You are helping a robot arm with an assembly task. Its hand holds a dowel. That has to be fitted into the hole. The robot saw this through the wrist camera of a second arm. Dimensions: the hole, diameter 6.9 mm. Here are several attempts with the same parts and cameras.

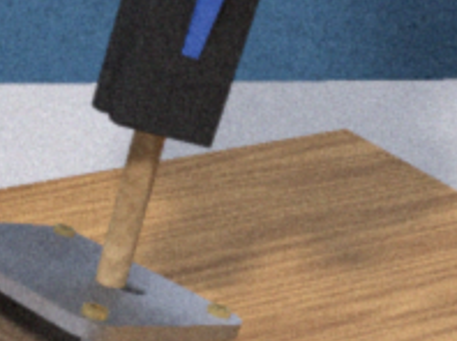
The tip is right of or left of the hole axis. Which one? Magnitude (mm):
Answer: 3.8 mm left

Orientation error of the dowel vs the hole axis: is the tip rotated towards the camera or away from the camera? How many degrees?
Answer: 4° away

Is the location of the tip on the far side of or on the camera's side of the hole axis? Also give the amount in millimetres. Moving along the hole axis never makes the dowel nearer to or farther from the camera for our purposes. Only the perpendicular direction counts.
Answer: 1.5 mm to the camera's side

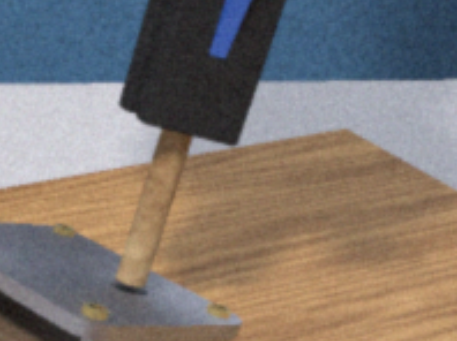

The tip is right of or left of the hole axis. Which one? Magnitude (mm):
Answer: 0.0 mm

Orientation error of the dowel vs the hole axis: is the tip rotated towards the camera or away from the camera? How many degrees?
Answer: 0°

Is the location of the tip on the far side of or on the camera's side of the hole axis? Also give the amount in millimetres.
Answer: 0.0 mm

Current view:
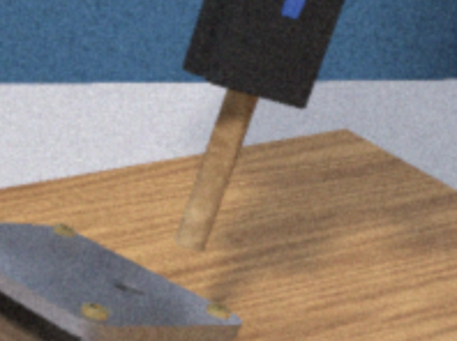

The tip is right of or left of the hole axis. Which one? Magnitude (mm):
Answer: 8.9 mm right

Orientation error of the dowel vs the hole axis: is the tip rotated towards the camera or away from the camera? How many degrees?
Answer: 2° away

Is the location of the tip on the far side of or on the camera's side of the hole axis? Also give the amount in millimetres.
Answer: 3.8 mm to the far side
